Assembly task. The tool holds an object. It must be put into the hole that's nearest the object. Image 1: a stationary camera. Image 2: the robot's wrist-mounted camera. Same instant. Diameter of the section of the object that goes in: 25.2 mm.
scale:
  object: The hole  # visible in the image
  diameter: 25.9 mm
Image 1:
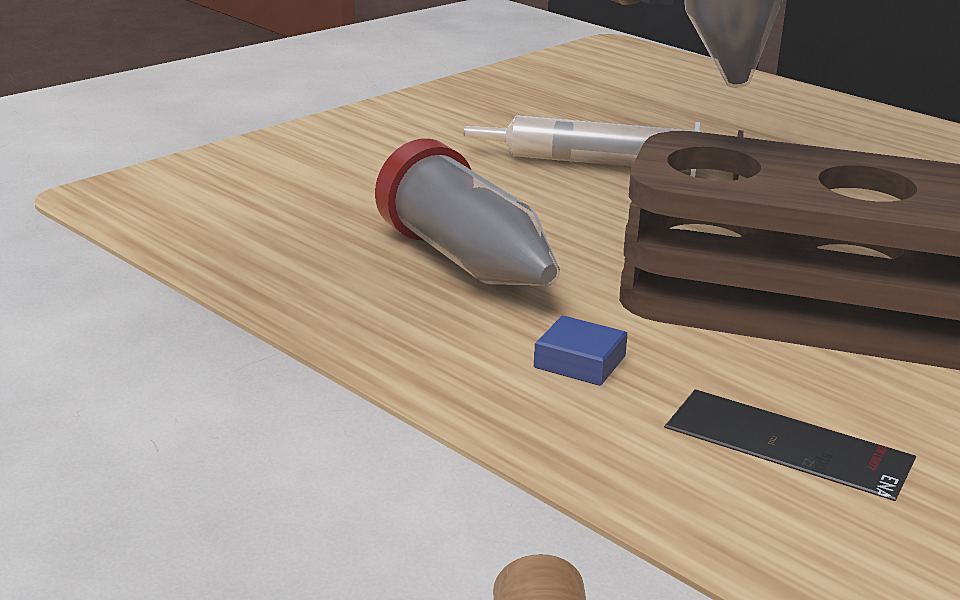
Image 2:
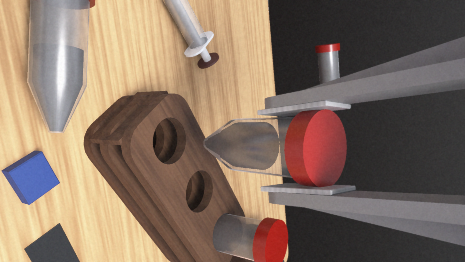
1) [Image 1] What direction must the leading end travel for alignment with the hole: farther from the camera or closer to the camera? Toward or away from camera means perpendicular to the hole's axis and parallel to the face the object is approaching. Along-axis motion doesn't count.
Closer

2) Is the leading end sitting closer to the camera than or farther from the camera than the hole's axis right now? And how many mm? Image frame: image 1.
Farther, 3.3 mm

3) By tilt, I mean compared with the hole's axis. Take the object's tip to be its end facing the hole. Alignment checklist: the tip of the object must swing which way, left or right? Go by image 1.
left

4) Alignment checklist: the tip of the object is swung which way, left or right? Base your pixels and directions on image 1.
right

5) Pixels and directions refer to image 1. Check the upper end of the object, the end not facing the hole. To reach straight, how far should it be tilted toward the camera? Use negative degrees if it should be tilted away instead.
-7.9°

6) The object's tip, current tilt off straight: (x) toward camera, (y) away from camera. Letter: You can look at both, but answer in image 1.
y

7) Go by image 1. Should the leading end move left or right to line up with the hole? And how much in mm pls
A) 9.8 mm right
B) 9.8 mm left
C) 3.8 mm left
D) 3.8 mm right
C

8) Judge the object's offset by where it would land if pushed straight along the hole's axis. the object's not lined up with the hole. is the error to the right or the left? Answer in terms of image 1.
to the right
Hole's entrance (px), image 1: [713, 163]
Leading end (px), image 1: [738, 82]
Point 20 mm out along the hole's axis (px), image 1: [722, 93]
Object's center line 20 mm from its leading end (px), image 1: [734, 13]
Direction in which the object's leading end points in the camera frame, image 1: [0.16, 0.83, 0.53]
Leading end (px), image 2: [207, 143]
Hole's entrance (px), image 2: [170, 140]
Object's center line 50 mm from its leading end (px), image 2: [282, 146]
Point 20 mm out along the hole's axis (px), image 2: [198, 142]
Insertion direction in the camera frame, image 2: [-0.82, -0.03, 0.57]
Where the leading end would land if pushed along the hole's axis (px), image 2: [176, 141]
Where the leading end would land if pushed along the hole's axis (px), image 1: [728, 160]
